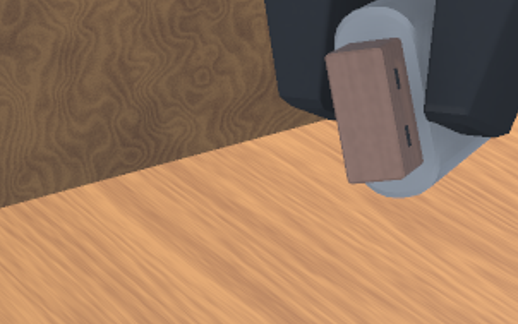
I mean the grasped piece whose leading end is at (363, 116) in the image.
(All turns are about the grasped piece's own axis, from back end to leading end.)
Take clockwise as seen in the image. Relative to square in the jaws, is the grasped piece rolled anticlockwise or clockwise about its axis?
anticlockwise
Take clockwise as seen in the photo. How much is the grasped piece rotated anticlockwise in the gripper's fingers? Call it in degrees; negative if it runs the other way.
11
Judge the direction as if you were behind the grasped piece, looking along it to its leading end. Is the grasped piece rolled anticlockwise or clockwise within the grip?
clockwise
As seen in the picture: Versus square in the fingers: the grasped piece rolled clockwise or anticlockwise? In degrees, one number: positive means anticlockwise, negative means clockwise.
11
